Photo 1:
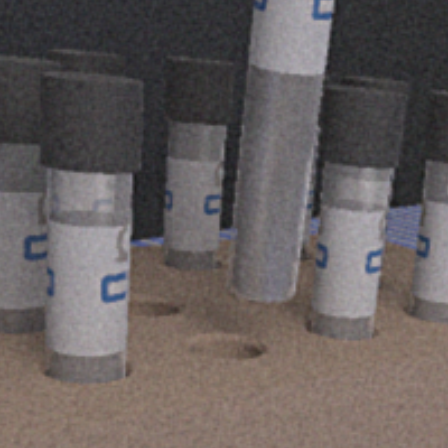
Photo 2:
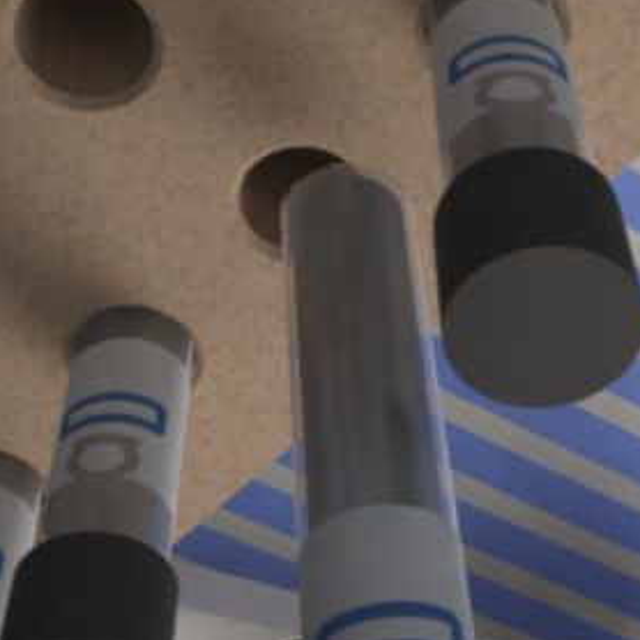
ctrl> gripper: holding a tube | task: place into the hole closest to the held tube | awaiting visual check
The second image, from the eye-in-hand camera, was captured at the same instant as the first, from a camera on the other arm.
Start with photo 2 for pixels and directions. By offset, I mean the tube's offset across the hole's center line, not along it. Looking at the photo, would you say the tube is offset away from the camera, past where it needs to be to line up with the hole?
No
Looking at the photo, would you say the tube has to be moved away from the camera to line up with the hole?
Yes
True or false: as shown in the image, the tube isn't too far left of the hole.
True
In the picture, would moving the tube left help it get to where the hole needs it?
Yes
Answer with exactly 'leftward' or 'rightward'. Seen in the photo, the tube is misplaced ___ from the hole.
rightward
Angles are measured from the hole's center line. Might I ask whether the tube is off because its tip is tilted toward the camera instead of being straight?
Yes
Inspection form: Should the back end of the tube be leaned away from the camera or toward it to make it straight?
The back end should be leaned 6.5° toward the camera.
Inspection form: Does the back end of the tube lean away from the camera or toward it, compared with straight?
The back end leans 6.5° away from the camera.
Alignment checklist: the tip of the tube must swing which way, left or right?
right
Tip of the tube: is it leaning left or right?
Left.
